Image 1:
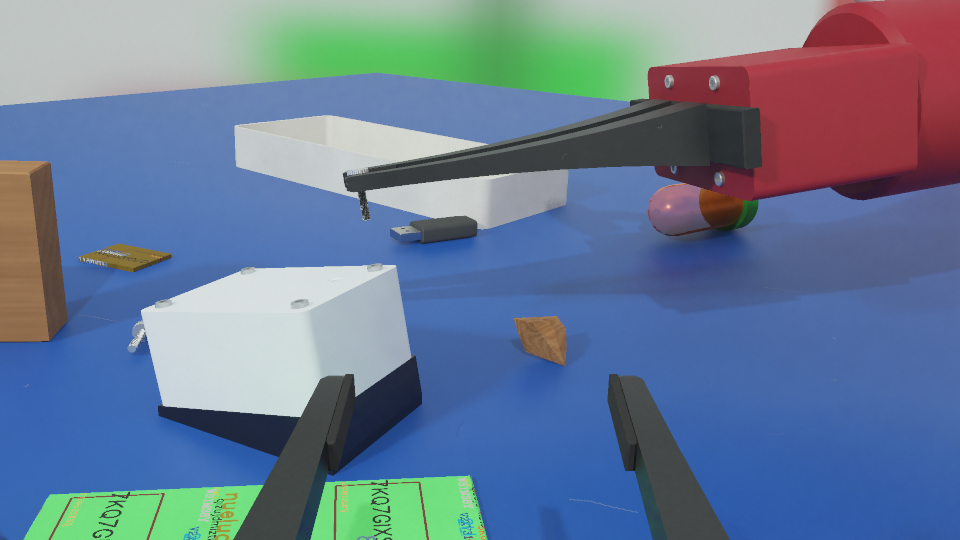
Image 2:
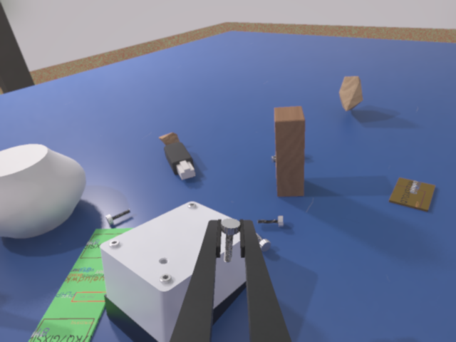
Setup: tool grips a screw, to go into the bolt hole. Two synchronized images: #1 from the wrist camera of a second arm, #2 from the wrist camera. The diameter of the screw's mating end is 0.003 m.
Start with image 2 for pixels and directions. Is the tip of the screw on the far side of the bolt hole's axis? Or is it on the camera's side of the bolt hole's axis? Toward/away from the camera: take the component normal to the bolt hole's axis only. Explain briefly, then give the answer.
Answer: Image 2: tip at [227, 260], bolt hole at [163, 260]
Image 1: tip at [366, 220], bolt hole at [335, 279]
Let g be the gap along the axis, d the offset away from image 2's camera, and s the offset to the right in image 2
s ≈ 26.3 mm
In image 2 it looks -2.3 mm out along the axis: 0.8 g + 0.6 d - 0.06 s = -2.3
In image 1 it looks 13.5 mm across the axis (right is positive): -0.99 d - 0.12 s = 13.5
Solving: g = 11.7 mm, d = -16.8 mm
Answer: camera's side
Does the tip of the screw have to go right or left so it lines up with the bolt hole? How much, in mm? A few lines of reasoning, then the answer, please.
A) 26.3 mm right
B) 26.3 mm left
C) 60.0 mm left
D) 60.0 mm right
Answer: Tip at [227, 260], bolt hole at [163, 260]
Gap along the axis ≈ 11.7 mm
Pushed straight in, it lands at [226, 284]
Its miss has a component of 62.6 px right
Scale that way ≈ 2.38 px/mm
Offset = 62.6 / 2.38 = 26.3 mm
Answer: B
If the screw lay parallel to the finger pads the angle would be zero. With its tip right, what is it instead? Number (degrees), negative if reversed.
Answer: -4
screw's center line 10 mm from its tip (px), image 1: [361, 190]
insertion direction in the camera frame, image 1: [0.14, 0.97, 0.21]
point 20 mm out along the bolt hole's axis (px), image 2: [161, 221]
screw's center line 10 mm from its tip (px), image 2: [229, 238]
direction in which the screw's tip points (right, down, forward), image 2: [-0.07, 0.93, 0.37]
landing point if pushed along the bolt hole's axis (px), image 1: [372, 254]
